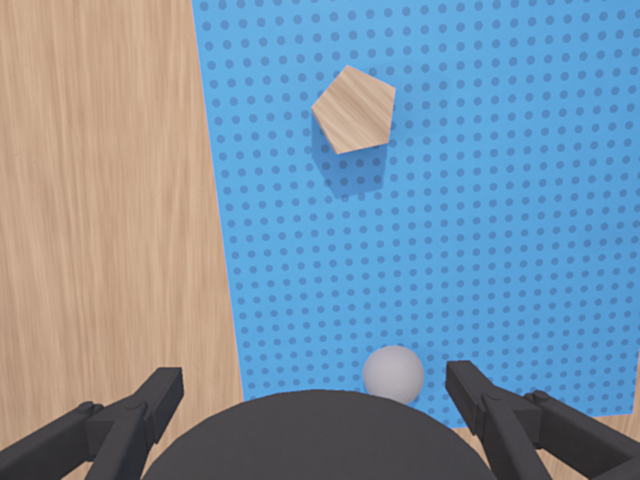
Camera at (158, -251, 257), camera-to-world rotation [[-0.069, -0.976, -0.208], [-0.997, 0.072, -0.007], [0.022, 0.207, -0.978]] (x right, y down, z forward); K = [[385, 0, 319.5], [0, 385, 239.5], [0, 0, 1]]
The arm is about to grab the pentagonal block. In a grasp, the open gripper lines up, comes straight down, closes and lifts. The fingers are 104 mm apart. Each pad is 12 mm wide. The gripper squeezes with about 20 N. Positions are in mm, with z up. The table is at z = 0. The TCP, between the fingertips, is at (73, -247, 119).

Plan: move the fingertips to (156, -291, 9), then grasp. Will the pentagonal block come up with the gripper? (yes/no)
no

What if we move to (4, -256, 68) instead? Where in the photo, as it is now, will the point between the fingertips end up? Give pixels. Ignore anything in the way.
(340, 436)

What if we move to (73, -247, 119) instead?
(315, 377)
